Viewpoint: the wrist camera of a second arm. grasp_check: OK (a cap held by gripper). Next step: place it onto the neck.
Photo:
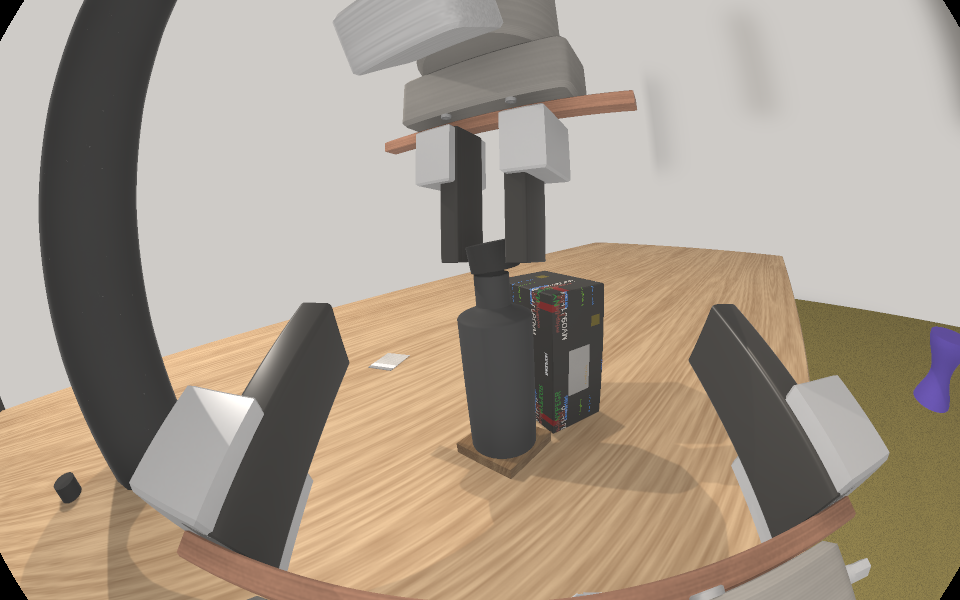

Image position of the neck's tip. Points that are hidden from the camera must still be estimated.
(491, 273)

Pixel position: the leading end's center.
(495, 268)

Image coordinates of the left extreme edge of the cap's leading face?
(471, 274)

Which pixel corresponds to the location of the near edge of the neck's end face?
(491, 276)

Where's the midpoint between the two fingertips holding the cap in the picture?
(493, 262)

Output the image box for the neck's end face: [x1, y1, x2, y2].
[473, 269, 508, 276]

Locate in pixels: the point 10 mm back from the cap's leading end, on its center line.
(491, 247)

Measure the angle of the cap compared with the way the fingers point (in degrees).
12

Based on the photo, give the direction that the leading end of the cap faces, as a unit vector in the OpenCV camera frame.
[0.21, 0.96, 0.18]

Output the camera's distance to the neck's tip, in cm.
15.8 cm

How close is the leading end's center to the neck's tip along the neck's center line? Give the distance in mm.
2 mm

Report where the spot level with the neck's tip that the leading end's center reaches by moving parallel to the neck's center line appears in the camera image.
(495, 273)

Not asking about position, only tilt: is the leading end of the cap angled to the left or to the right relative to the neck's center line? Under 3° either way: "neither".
Right

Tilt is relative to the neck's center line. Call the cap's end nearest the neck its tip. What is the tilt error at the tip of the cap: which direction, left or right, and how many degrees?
Right, 7°

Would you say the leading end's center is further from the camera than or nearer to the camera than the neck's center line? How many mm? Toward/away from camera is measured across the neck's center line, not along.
Can't tell exactly from this view: probably between 9 mm nearer and 3 mm further. A closer look or another angle would help.

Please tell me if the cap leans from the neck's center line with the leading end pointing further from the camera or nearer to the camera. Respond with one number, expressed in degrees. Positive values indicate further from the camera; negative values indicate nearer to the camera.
-4

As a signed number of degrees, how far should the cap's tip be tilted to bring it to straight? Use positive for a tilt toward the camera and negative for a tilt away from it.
-4°

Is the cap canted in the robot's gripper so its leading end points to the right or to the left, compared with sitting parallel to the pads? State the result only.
Right
